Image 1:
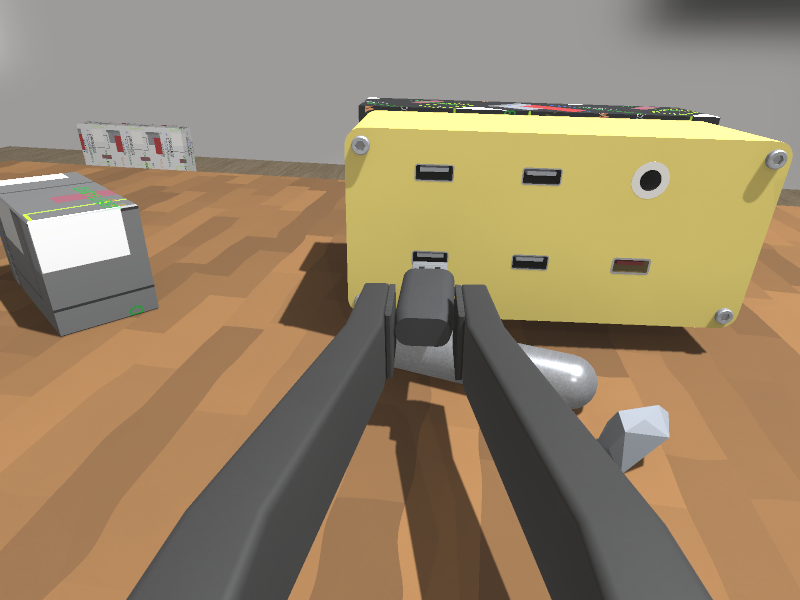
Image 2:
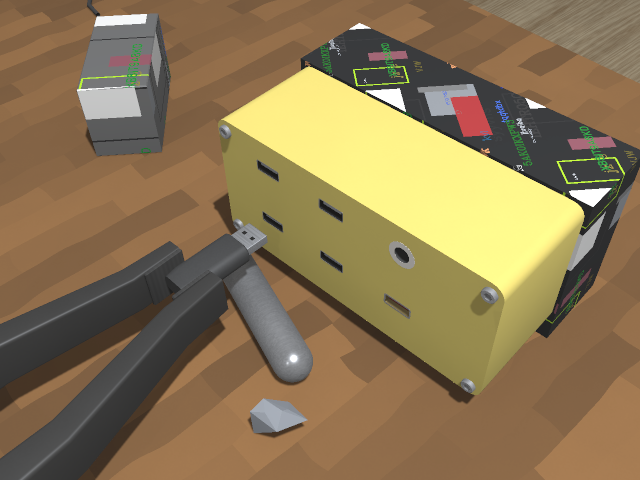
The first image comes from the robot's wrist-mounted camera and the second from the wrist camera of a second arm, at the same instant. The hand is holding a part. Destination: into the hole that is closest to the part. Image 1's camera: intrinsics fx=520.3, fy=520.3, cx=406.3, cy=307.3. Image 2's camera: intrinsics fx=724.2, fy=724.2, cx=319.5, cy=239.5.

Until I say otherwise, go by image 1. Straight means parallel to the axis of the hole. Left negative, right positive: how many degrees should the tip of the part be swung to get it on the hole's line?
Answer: -3°

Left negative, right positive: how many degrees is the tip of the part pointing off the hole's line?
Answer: 3°
